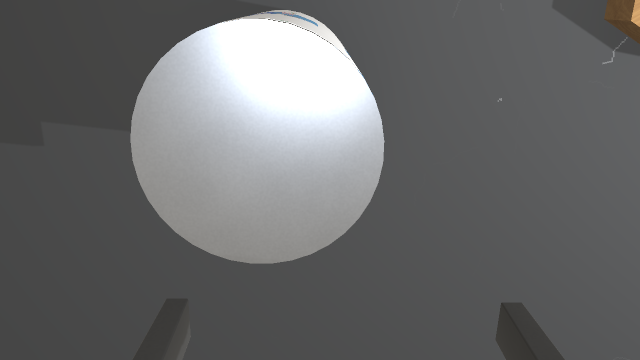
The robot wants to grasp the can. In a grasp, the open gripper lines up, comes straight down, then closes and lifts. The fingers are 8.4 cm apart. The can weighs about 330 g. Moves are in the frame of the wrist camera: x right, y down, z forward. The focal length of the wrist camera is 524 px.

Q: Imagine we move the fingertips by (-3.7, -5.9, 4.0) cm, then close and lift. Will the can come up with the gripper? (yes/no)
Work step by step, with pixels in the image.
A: Open fingertips: (111, 118) and (352, 123)
Their height above the table: 7.4 cm
Way in: a finger hits the can at (366, 185).
Answer: no

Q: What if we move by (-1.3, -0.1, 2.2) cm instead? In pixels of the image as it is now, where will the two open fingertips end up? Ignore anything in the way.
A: (164, 295) and (432, 298)

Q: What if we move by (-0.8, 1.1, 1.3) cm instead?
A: (174, 342) and (457, 345)

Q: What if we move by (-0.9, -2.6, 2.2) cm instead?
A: (179, 217) and (446, 221)

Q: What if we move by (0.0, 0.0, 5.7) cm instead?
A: (227, 278) and (447, 281)

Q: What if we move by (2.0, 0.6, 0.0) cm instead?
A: (264, 341) and (572, 344)

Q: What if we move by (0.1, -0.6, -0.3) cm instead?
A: (191, 298) and (506, 301)

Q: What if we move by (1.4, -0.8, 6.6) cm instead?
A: (265, 254) and (476, 257)
